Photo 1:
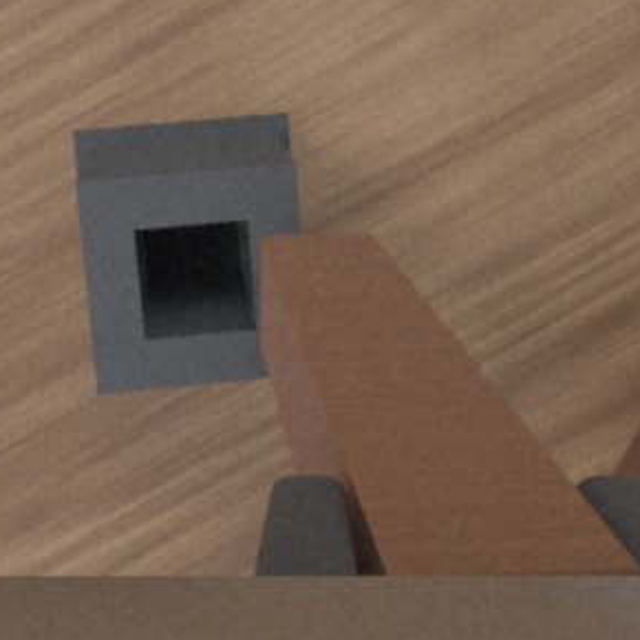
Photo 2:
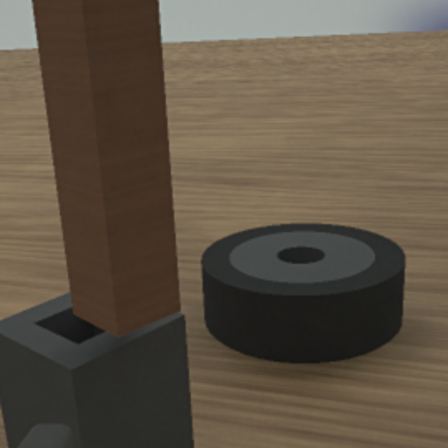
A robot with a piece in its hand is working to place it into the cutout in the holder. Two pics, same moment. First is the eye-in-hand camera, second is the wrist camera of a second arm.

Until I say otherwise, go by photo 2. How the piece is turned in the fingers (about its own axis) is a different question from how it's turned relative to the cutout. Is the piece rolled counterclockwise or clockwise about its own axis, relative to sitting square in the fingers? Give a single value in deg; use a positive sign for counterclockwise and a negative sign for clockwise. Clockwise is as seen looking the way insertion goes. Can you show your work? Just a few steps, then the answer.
Across its tip, its midline runs from (94,325) to (156,300)
Square in the fingers, that would run from (94,325) to (156,300)
So it's rolled about 0°
Final answer: 0
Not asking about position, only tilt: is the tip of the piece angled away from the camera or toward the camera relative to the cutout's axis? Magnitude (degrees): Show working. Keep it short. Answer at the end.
If it were straight, the piece would be seen about 65° from end-on
It's seen about 65° from end-on
Its back end leans 65 - 65 = 0°
Final answer: 0°
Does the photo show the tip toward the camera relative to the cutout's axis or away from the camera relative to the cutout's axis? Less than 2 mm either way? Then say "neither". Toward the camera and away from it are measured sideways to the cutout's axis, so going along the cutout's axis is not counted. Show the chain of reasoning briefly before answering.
Photo 2: tip at (126,312), cutout at (84,320)
Photo 1: tip at (316,289), cutout at (195,280)
Let g be the gap along the axis, d the offset away from photo 2's camera, and s the offset to the right in photo 2
s ≈ 6.5 mm
In photo 2 it looks 0.4 mm out along the axis: 0.91 g + 0.42 d - 0.01 s = 0.4
In photo 1 it looks 12.1 mm across the axis (right is positive): -0.79 d + 0.61 s = 12.1
Solving: g = 5.3 mm, d = -10.3 mm
Final answer: Toward
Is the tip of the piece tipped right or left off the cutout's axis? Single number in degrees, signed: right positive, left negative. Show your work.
Tip at (126,312)
30 mm back along its center line: (105,105)
If it were straight, that would be at (105,105)
The difference has a component of 0.0 px left
At about 7.61 px/mm, that's 0.0 / 7.61 = 0.0 mm
Its back end leans asin(0.0 / 30) = 0° that way
Final answer: 0
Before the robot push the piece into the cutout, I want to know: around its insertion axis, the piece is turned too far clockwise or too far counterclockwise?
Too far clockwise
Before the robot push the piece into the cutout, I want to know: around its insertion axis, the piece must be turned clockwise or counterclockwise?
Counterclockwise
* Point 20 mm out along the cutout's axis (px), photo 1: (201,330)
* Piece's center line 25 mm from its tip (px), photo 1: (349,359)
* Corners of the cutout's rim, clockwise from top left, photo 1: (133,229), (247,219), (256,329), (144,340)
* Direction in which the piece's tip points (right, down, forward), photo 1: [-0.08, -0.18, 0.98]
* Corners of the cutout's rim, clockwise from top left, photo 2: (33,323), (90,299), (136,317), (78,344)
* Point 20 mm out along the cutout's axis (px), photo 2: (69,201)
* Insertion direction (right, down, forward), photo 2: [0.08, 0.92, 0.38]
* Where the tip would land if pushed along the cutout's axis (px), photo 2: (129,343)
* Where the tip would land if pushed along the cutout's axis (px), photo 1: (310,278)
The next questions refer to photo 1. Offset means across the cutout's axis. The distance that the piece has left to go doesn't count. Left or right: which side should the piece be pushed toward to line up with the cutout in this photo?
left
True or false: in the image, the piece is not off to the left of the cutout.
True
